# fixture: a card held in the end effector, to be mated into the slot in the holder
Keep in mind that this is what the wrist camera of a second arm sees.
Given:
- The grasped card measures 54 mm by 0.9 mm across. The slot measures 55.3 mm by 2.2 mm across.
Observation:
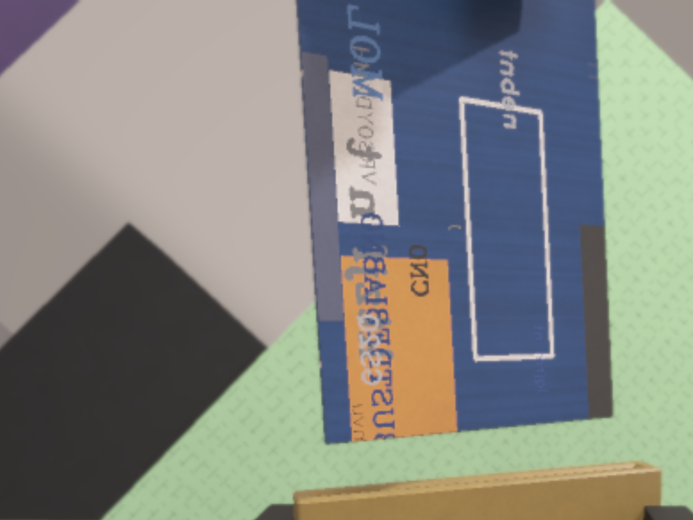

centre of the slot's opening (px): (486, 478)
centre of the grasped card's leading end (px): (485, 429)
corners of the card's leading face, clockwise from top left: (333, 443), (604, 417), (607, 418), (335, 444)
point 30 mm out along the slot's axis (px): (483, 291)
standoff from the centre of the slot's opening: 8.1 mm
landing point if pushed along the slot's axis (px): (486, 478)
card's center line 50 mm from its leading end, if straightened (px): (479, 103)
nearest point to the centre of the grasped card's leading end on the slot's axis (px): (485, 429)

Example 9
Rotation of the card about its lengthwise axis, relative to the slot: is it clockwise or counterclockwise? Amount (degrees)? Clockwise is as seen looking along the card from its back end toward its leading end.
counterclockwise, 14°

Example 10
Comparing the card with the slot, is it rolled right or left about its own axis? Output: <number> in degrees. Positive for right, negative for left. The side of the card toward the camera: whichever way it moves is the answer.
14

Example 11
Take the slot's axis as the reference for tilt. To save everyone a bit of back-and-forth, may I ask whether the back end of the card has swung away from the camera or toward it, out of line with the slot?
Away

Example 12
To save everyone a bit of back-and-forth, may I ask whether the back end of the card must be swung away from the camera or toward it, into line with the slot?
Toward

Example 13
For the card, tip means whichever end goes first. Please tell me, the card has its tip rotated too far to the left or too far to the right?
Too far to the right.

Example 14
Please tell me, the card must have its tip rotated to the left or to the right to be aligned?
To the left.
